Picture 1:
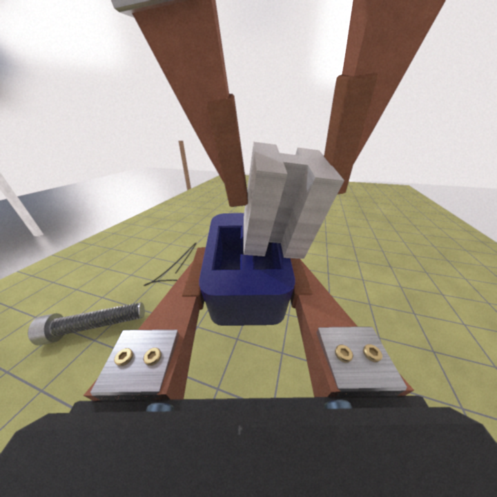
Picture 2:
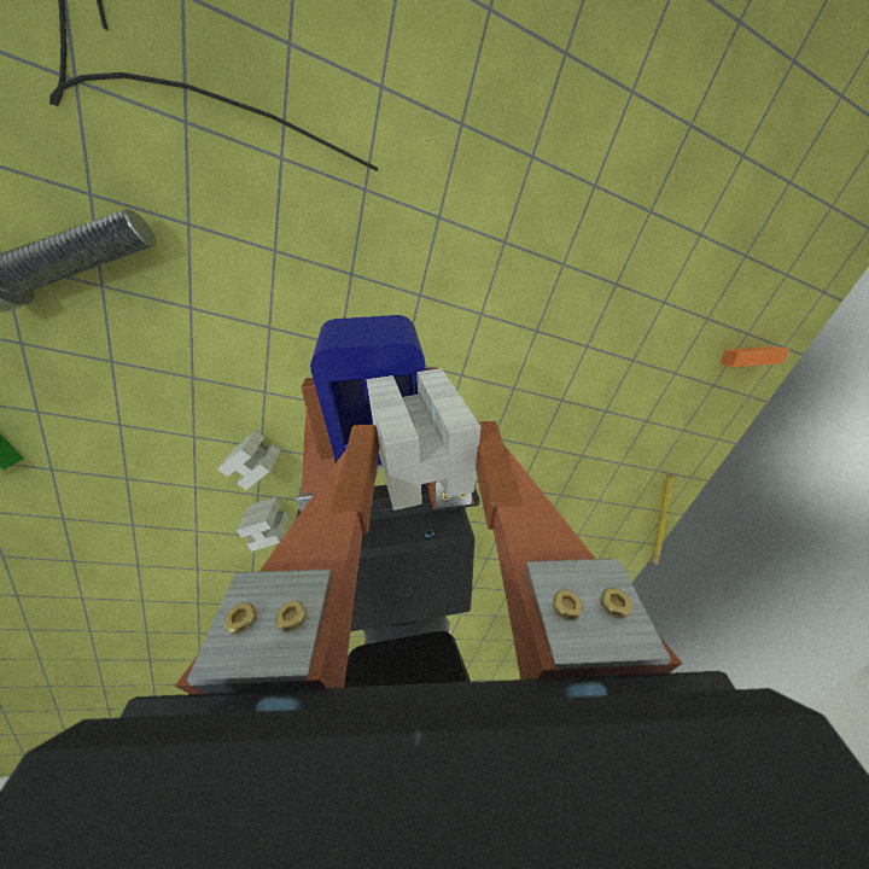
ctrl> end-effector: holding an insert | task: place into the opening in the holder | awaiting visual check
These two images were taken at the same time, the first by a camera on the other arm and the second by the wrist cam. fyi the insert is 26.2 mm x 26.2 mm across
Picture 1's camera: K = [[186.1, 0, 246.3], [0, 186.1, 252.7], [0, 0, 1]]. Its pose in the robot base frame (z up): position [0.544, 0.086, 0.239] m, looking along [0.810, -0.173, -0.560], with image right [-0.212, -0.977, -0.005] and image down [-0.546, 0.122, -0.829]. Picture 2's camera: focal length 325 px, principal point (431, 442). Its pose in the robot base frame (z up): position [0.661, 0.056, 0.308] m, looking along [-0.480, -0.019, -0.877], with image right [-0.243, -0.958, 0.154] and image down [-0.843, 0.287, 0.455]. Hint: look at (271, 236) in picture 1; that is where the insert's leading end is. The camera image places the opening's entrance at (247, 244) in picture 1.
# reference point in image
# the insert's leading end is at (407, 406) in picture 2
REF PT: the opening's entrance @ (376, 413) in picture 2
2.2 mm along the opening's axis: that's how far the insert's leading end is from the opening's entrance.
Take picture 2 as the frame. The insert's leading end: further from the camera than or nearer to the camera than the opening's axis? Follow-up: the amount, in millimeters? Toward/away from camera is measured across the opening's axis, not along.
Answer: Nearer, 3.3 mm

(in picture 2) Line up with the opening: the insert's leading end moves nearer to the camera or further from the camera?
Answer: Further

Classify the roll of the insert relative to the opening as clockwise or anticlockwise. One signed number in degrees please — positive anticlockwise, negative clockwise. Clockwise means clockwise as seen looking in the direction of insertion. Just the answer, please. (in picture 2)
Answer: 0

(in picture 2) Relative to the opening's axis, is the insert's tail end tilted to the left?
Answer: No

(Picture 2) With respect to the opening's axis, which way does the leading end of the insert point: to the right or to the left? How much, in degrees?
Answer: Left, 7 degrees
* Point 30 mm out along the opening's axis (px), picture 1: (246, 183)
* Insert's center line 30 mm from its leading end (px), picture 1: (289, 173)
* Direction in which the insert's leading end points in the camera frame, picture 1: [-0.12, 0.69, 0.72]
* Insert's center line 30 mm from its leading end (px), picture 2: (429, 459)
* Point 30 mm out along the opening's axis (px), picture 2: (379, 469)
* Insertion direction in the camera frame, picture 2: [-0.15, -0.63, 0.76]
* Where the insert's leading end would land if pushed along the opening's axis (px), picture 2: (406, 402)
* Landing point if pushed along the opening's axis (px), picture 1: (270, 239)

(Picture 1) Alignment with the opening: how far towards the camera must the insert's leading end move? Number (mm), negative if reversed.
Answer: 4.4

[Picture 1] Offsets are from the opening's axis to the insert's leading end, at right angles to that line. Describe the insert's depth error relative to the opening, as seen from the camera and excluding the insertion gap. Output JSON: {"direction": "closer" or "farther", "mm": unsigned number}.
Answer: {"direction": "farther", "mm": 4.4}
